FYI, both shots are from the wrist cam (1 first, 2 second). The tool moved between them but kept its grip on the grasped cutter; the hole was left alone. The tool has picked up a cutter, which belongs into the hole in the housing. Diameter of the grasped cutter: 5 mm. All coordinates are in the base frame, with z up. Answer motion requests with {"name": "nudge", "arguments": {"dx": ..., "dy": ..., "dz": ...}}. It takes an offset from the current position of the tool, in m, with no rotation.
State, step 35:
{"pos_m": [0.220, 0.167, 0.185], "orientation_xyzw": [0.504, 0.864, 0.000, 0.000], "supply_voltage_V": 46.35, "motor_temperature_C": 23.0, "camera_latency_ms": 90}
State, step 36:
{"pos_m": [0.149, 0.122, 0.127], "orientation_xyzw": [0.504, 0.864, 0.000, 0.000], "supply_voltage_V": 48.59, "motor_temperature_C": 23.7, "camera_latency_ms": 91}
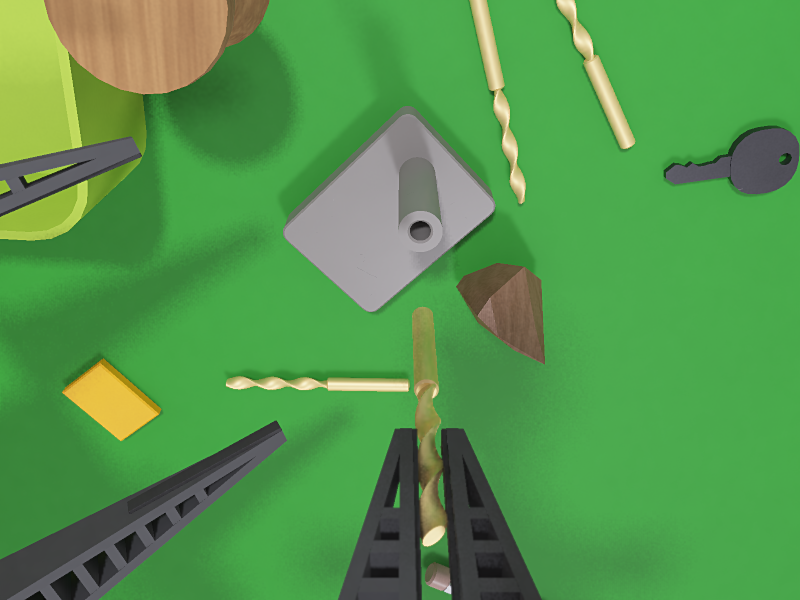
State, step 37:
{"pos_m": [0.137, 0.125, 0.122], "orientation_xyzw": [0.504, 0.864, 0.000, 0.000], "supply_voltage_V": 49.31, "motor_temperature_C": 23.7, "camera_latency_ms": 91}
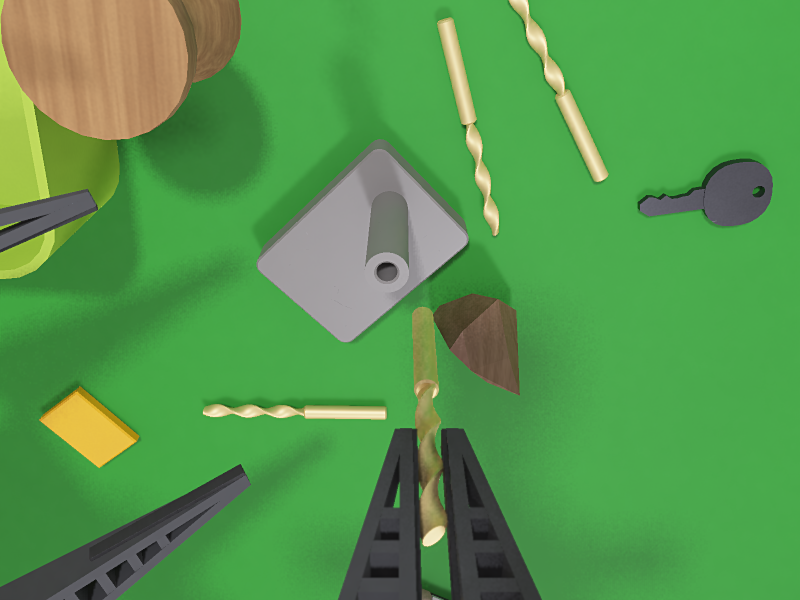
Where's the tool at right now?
[0.137, 0.125, 0.122]
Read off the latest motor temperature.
23.7 C
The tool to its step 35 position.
{"name": "nudge", "arguments": {"dx": 0.083, "dy": 0.042, "dz": 0.063}}
